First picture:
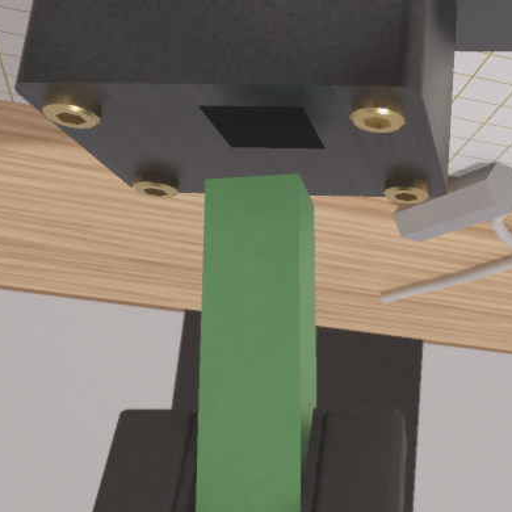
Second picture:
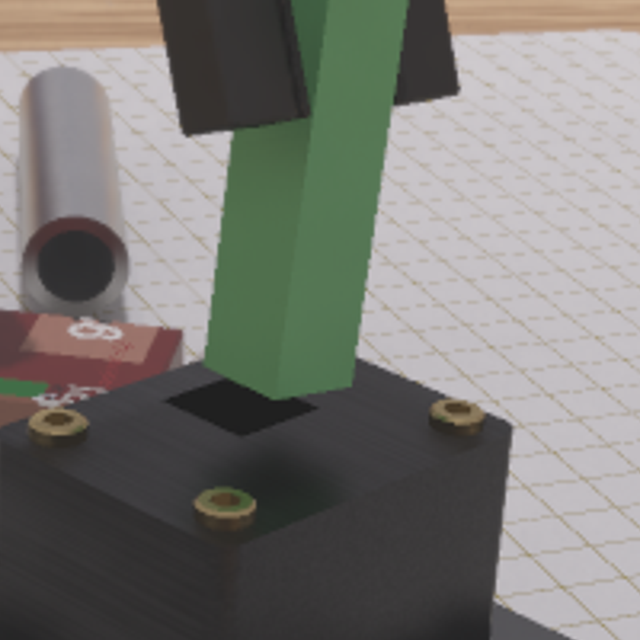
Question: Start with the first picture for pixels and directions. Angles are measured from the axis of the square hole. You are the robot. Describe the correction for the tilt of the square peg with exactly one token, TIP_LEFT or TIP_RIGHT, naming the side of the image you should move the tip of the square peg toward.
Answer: TIP_RIGHT
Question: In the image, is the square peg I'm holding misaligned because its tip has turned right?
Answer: No
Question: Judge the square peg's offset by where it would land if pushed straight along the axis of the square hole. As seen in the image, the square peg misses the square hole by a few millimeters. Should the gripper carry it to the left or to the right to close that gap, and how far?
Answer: To the left, 0.6 mm
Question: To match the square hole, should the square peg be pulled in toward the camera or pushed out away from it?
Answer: Pulled in
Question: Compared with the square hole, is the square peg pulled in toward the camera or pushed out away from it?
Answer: Pushed out
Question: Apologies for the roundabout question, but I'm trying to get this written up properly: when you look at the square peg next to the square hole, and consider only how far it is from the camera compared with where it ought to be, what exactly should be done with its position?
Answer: Move it closer to the camera
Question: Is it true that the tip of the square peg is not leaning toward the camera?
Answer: Yes
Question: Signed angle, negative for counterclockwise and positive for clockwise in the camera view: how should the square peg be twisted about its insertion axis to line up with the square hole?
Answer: -4°
